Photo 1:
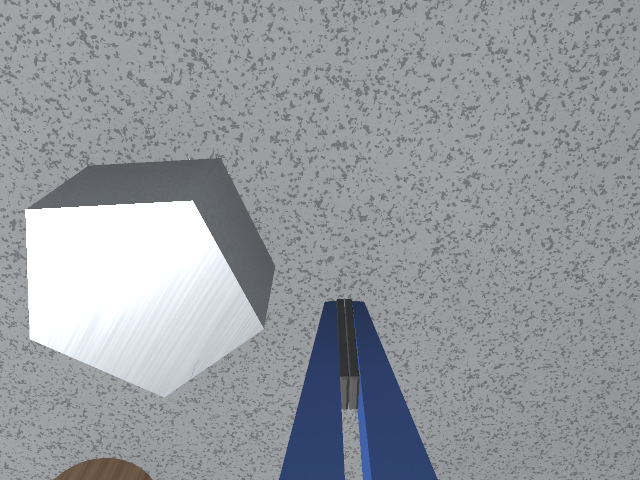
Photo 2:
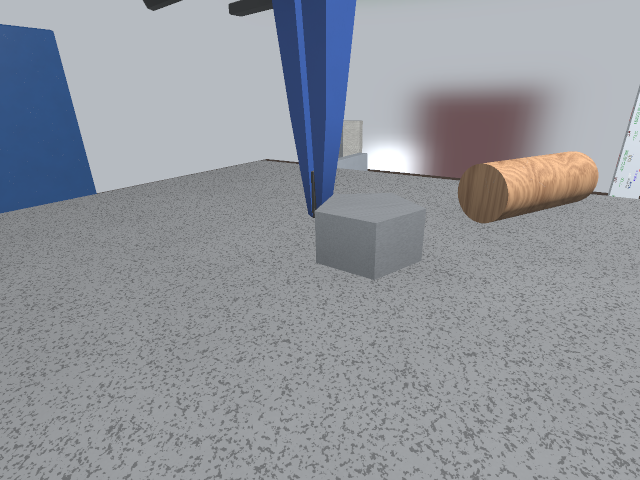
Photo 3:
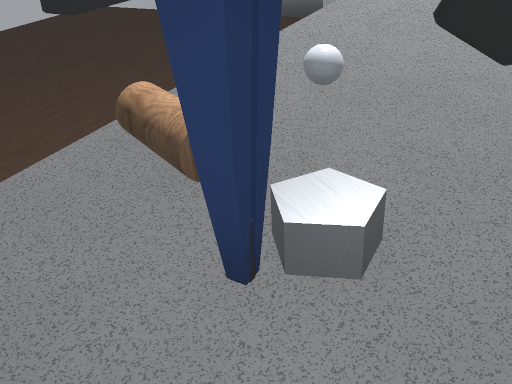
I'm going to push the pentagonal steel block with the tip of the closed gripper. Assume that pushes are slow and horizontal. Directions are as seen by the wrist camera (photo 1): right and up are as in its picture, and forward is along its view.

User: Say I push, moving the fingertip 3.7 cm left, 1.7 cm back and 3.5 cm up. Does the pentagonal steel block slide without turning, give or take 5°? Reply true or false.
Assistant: false
